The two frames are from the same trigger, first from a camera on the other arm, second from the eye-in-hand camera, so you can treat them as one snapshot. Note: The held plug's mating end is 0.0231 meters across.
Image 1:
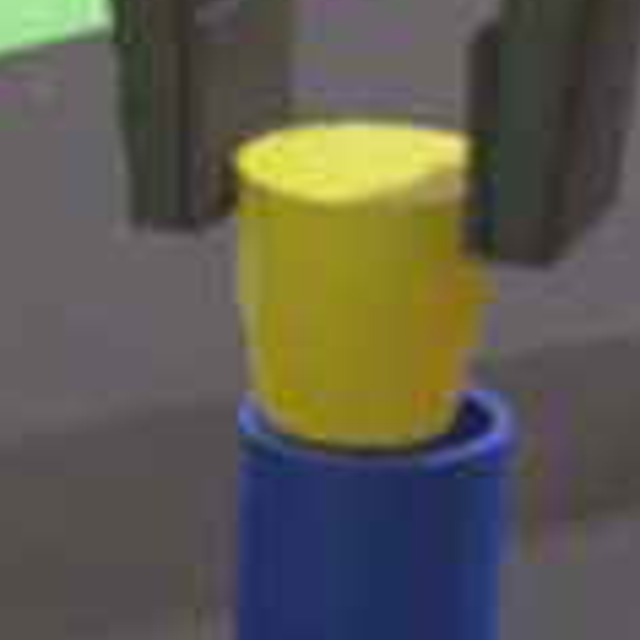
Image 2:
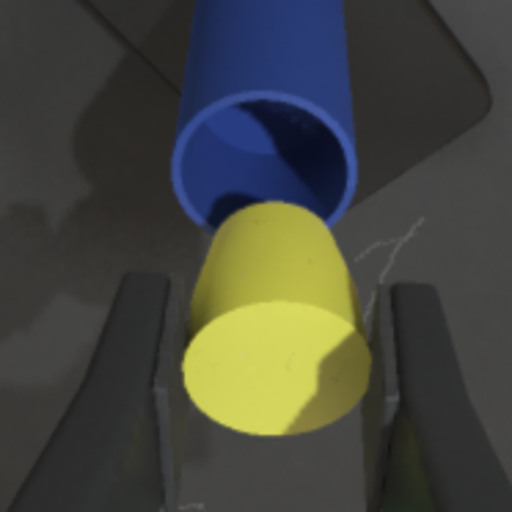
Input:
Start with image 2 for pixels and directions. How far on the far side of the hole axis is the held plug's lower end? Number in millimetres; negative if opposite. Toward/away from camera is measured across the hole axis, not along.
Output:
10.3

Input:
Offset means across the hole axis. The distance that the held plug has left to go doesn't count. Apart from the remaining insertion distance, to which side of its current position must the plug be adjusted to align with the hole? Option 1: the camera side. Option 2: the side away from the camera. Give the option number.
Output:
1

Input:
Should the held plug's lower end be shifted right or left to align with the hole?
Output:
Left

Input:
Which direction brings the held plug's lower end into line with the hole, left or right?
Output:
Left

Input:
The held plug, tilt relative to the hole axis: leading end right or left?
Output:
Left

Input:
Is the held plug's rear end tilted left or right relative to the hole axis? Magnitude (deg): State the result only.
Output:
Right, 2.0°

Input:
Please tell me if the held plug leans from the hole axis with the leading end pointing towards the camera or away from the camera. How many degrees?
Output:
Towards, 0.8°
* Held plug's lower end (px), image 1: (355, 409)
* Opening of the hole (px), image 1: (373, 415)
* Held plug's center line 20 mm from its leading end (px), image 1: (369, 212)
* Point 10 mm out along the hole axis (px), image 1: (377, 321)
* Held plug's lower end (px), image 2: (273, 253)
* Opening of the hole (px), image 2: (264, 175)
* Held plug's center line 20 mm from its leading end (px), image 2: (276, 347)
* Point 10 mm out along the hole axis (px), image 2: (263, 217)
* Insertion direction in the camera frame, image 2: [-0.01, -0.72, 0.70]
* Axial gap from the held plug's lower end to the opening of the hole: 4.4 mm
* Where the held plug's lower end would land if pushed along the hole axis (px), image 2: (273, 235)
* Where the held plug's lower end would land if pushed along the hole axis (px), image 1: (353, 451)

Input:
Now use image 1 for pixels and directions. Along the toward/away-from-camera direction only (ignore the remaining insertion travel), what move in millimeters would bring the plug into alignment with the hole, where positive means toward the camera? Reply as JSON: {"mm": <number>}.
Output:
{"mm": -10.3}

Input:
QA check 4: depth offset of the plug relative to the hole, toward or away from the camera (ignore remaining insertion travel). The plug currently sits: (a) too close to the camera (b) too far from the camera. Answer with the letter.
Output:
a
